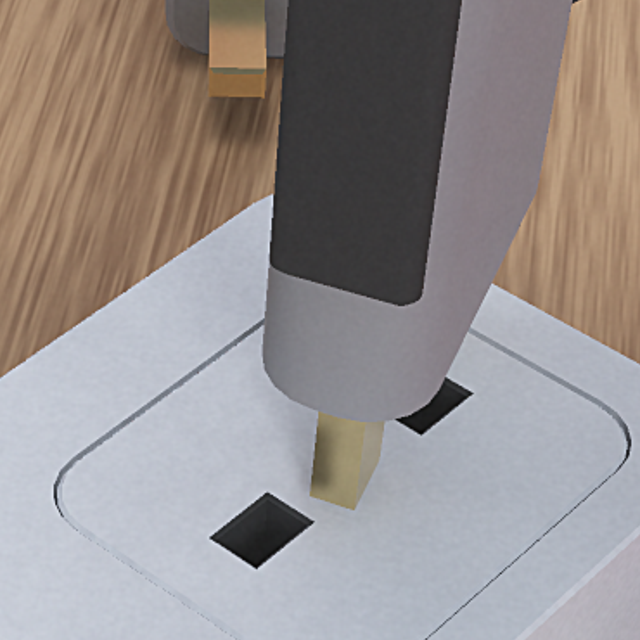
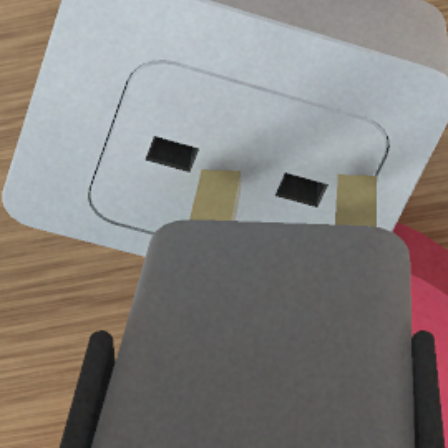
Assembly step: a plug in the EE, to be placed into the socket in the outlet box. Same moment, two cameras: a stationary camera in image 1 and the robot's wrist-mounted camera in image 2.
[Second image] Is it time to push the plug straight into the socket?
Not yet. Tilt the plug's back end 2° right, pivoting on its leading end. Turn it 19° clockwise, as seen from its back end. Move the plug 8.5 mm left. Then guide it straight in.
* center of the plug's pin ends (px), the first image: (387, 398)
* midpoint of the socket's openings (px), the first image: (345, 463)
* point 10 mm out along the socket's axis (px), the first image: (355, 376)
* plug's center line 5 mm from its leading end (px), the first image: (392, 357)
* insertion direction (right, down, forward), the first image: [0.00, 0.71, 0.70]
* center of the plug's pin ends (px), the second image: (289, 179)
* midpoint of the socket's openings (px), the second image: (237, 172)
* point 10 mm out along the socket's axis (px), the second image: (230, 219)
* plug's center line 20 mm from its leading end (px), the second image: (276, 282)
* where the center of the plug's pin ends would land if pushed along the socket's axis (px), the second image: (289, 176)
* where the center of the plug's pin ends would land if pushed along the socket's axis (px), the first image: (386, 404)
